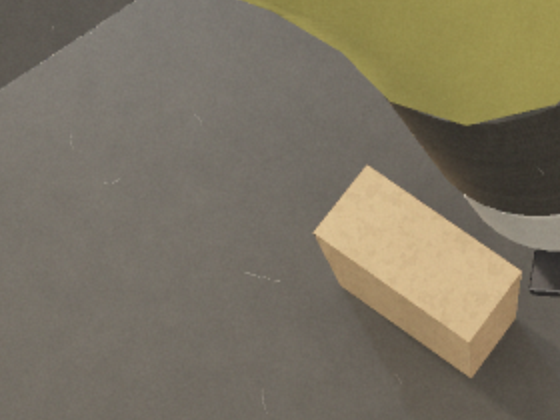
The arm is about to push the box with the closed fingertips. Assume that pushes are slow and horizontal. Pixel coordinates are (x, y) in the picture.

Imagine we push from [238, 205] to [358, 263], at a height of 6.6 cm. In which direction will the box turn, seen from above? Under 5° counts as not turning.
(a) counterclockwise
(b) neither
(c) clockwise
a
